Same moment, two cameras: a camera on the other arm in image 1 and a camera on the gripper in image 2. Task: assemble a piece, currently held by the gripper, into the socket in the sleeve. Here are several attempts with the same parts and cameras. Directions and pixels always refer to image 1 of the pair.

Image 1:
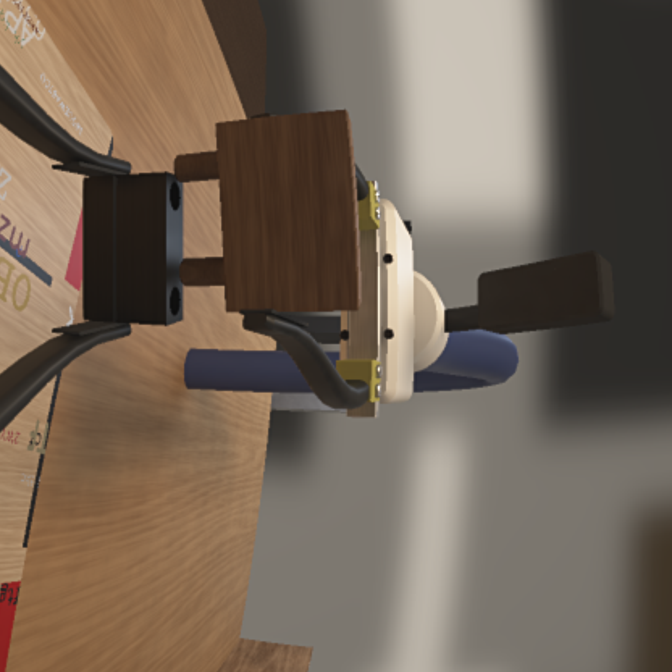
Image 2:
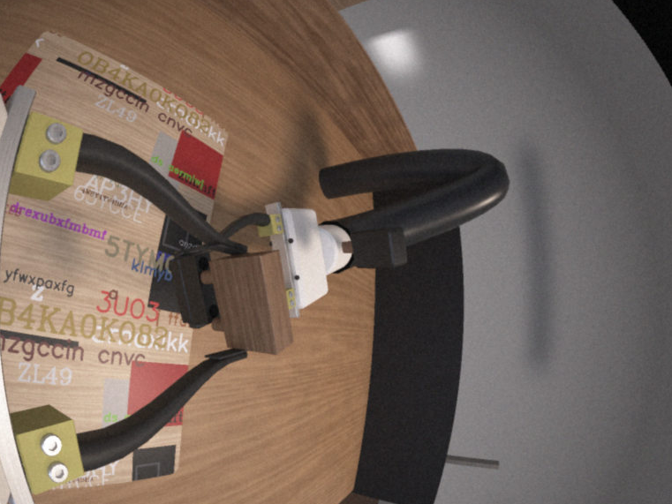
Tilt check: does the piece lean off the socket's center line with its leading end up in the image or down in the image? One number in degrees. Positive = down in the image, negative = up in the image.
+2
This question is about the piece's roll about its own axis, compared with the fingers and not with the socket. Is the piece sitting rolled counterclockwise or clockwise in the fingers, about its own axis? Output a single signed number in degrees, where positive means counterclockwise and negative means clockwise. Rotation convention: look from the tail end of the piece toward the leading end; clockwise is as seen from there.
+17
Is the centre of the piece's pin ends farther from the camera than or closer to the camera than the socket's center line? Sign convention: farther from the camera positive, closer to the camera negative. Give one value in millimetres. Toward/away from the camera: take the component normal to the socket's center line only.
+2.2
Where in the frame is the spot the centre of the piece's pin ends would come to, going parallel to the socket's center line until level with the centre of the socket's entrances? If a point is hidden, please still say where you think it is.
x=177, y=220

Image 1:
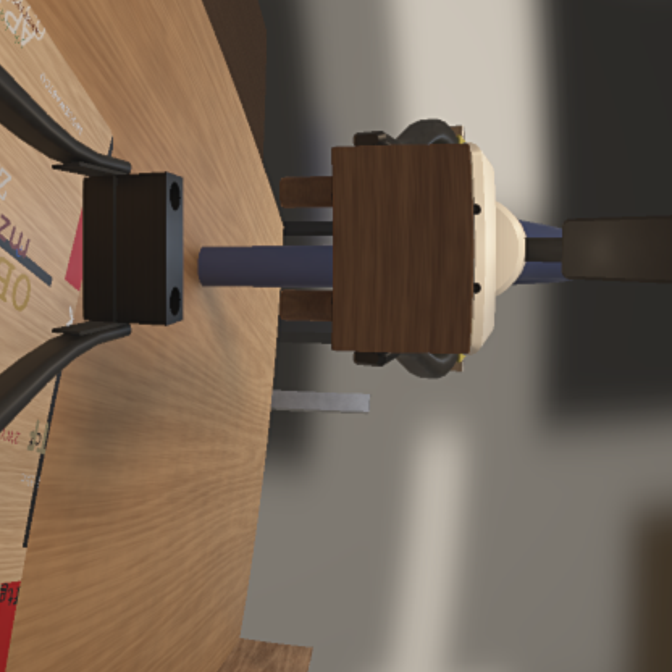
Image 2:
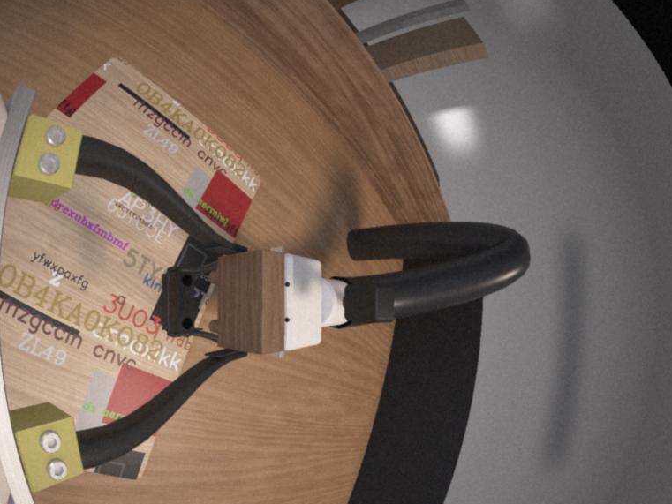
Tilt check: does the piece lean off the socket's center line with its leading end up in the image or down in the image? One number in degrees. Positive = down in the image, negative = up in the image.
0
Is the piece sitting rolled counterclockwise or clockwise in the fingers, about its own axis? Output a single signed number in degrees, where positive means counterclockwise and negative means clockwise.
0
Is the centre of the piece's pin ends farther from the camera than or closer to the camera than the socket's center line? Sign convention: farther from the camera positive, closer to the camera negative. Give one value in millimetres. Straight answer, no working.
0.0
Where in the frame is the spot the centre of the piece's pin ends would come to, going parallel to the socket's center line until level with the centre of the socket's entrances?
x=175, y=248

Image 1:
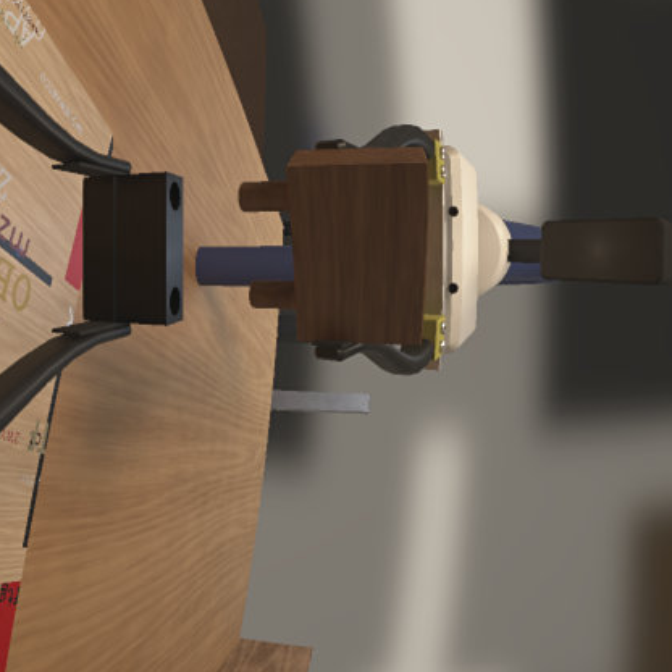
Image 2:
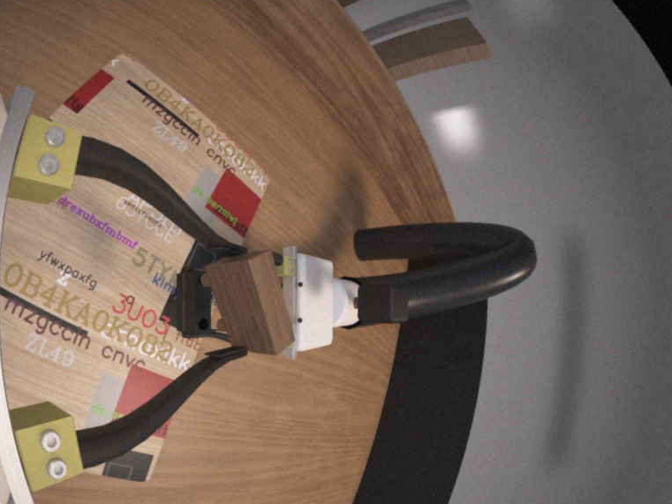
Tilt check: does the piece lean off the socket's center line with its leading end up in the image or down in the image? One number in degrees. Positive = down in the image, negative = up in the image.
0
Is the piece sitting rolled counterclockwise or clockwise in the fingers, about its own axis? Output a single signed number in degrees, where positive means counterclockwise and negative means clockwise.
+24
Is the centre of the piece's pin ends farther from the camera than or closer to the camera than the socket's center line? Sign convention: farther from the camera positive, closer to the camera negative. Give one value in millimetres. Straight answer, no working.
+5.7
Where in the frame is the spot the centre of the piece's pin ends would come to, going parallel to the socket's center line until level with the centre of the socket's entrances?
x=182, y=247

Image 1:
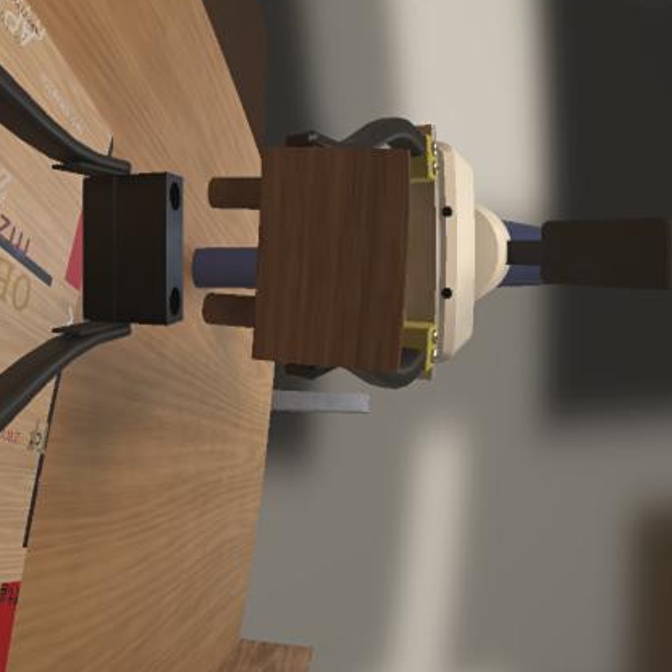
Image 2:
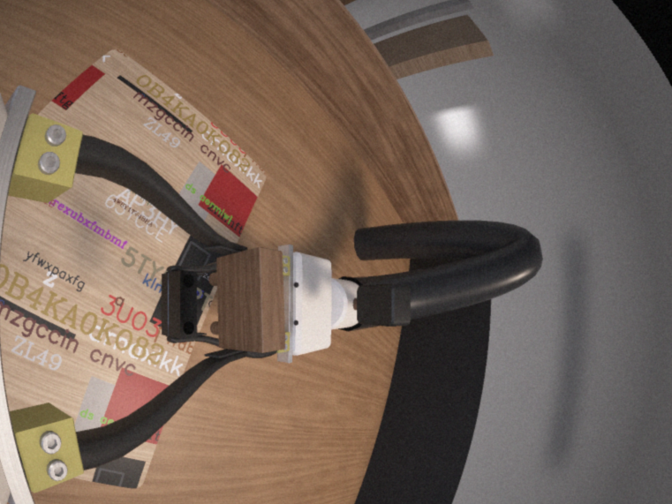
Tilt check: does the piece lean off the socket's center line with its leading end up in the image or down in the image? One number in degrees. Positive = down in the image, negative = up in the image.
-3
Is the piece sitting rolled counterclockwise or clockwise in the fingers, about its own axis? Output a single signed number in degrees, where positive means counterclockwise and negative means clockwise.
0
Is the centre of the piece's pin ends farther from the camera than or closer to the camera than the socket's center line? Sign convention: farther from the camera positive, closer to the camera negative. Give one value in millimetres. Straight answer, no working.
-9.5
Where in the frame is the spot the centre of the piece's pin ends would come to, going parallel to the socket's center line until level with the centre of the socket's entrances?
x=161, y=250

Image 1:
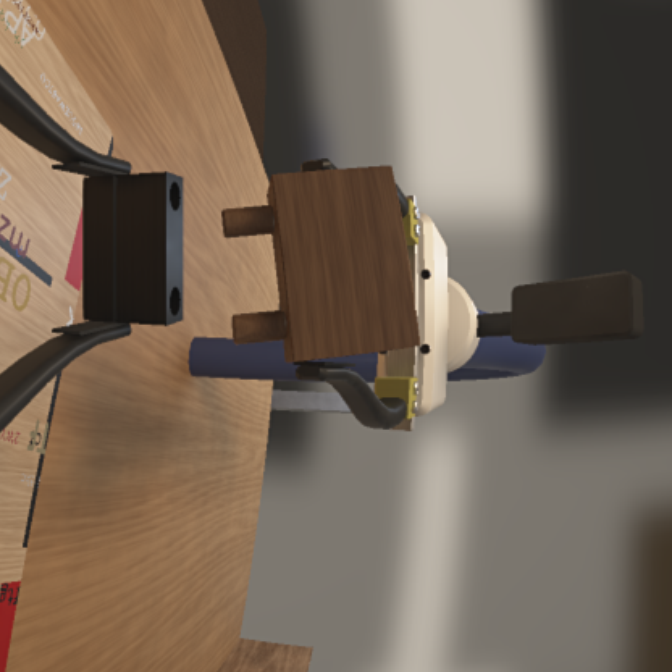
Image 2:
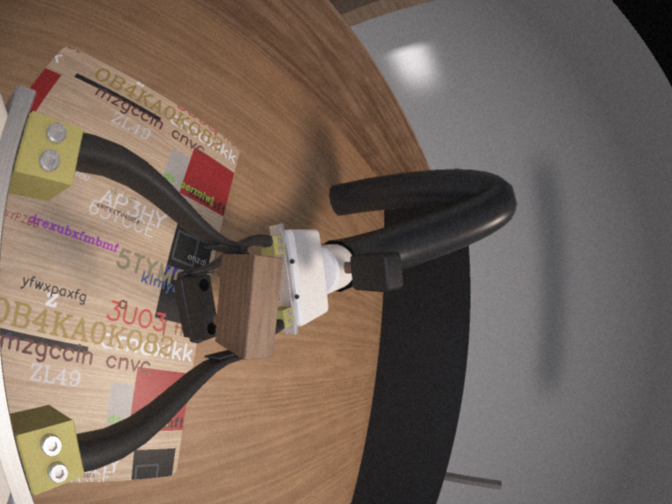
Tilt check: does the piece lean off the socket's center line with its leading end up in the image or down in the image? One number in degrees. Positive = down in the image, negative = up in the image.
+6
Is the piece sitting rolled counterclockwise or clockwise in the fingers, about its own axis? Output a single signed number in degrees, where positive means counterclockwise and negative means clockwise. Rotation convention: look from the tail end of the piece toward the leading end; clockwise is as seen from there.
-1
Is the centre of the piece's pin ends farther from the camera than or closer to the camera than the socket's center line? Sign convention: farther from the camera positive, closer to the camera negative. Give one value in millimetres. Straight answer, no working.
+1.0
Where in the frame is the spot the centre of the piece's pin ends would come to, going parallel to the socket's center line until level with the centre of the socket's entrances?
x=176, y=274
